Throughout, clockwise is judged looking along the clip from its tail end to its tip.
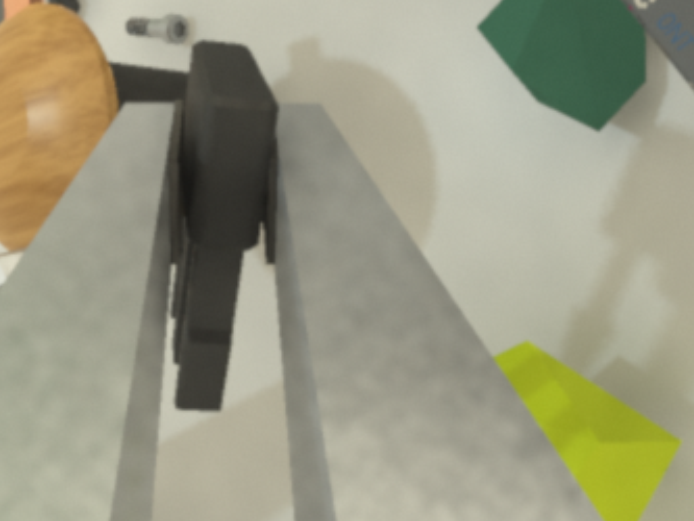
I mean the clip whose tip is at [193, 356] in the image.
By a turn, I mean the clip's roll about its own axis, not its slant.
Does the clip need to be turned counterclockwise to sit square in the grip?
No
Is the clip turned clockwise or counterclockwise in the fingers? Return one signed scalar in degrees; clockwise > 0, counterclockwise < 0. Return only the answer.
-5
